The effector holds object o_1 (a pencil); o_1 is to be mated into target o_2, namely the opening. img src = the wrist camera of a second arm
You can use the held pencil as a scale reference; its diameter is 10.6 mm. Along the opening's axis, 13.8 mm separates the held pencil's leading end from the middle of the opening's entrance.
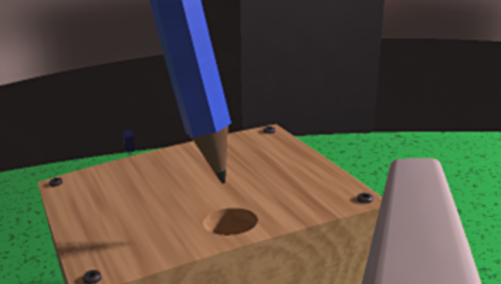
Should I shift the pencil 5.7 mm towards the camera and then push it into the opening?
No. That move goes the wrong way. Tilt the pencil's top 11.4° right and 3.7° towards the camera, pivoting on its bottom. Shift the pencil 5.7 mm away from the camera. Then slide it straight in.
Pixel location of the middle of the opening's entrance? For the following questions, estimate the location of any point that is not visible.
x=230, y=221
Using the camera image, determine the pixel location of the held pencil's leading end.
x=223, y=183
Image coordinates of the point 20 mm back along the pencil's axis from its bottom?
x=201, y=103
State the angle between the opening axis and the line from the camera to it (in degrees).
59.9
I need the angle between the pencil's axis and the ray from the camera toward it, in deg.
68.1
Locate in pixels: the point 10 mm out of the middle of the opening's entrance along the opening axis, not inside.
x=228, y=186
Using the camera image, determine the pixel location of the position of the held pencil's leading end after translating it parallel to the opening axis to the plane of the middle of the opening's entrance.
x=226, y=232
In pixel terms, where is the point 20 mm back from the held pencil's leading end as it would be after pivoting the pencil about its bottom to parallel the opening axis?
x=219, y=102
